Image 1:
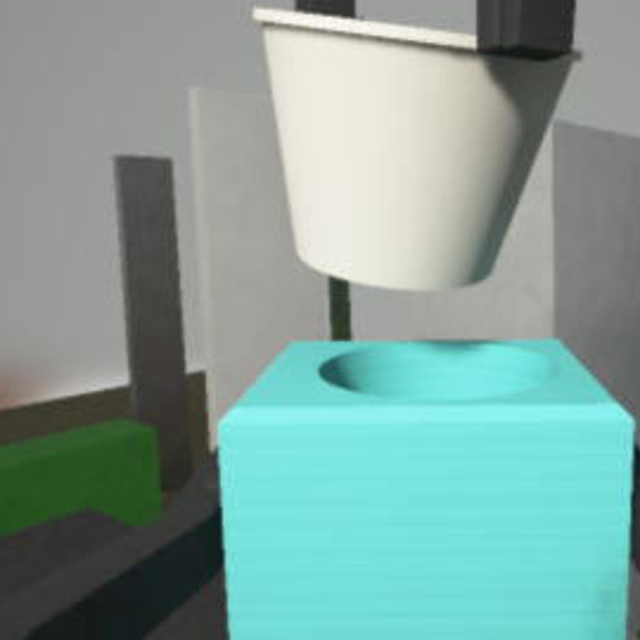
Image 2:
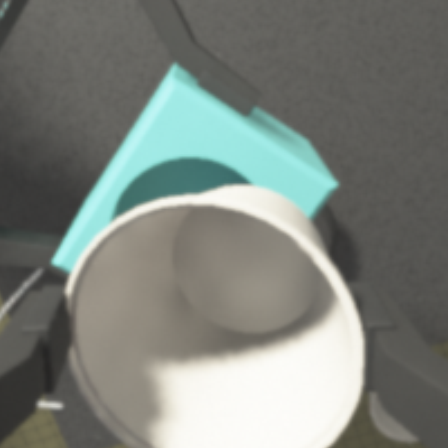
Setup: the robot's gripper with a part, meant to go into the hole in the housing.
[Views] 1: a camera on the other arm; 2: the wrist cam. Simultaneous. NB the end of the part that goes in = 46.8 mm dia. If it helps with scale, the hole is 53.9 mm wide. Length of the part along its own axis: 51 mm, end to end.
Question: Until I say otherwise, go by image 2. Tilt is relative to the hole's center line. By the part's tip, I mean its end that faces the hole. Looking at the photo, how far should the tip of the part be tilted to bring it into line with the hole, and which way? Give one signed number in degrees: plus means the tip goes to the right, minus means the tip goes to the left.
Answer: -14°
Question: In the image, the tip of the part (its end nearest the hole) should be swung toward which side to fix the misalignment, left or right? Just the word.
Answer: left
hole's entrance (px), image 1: (437, 366)
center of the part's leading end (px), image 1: (395, 256)
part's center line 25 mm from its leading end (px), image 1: (406, 151)
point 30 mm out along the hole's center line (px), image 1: (437, 233)
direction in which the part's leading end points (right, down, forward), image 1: [-0.12, 0.93, 0.35]
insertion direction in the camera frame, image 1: [0.01, 0.99, 0.16]
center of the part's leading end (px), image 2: (246, 261)
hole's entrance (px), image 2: (190, 235)
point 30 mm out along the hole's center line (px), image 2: (188, 272)
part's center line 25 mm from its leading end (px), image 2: (228, 298)
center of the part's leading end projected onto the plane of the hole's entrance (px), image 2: (241, 233)
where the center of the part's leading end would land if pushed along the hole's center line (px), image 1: (396, 353)
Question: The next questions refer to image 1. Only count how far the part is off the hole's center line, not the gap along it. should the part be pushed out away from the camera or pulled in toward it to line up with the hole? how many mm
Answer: pulled in toward the camera, 13.8 mm
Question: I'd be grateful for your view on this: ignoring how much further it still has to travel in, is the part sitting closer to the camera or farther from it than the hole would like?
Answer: farther
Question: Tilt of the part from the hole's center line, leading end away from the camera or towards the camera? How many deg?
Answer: 12° away
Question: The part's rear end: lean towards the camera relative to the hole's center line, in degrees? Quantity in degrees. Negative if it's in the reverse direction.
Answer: +12
